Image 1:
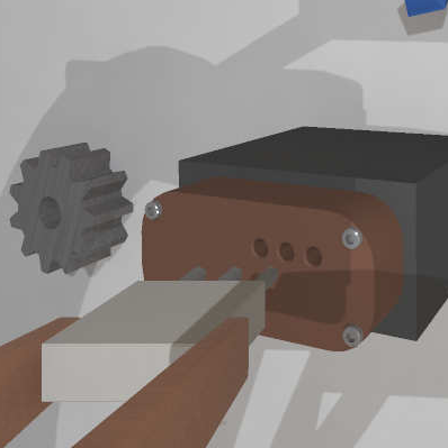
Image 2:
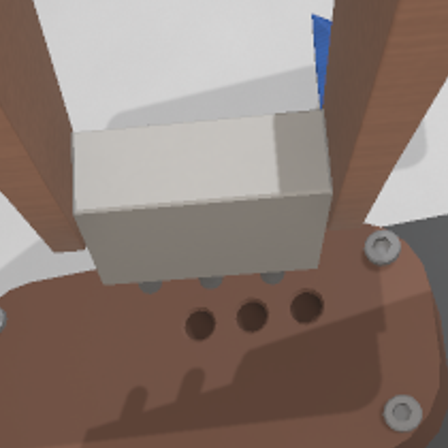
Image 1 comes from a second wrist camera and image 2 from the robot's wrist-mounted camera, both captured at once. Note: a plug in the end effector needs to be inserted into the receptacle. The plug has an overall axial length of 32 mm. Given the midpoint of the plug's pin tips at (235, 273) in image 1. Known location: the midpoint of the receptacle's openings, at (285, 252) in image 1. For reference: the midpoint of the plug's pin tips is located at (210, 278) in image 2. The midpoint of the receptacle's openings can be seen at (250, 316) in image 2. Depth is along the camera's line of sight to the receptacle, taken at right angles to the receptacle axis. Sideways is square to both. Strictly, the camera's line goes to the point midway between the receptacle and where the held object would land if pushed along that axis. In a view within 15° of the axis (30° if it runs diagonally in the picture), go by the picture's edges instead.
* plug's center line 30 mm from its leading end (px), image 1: (129, 367)
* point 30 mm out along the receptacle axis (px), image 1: (170, 323)
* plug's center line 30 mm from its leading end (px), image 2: (199, 167)
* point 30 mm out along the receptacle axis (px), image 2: (175, 245)
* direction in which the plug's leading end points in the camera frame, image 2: [0.10, 0.27, 0.96]
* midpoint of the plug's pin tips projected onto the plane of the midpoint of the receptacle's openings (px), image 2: (242, 307)
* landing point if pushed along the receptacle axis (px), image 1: (281, 246)
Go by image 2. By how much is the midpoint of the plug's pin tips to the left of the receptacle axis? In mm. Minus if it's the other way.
1
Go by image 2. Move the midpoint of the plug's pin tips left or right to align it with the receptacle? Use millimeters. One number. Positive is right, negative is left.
1
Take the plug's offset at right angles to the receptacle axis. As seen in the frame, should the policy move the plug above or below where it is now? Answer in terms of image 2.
Below
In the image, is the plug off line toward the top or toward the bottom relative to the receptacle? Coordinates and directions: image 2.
Toward the top
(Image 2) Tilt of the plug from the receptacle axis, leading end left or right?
left
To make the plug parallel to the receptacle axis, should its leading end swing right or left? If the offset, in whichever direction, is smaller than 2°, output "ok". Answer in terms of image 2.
right
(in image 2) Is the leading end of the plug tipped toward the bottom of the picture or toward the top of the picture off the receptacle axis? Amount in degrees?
down, 2°
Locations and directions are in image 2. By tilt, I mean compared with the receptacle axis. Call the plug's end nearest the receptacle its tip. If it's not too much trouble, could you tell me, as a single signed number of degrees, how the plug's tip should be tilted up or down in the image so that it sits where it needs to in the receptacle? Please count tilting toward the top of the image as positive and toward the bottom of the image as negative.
+2°
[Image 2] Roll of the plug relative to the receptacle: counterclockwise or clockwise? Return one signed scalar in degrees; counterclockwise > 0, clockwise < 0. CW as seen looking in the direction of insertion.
0
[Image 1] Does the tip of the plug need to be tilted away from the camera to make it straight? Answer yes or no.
no
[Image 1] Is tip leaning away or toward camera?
away
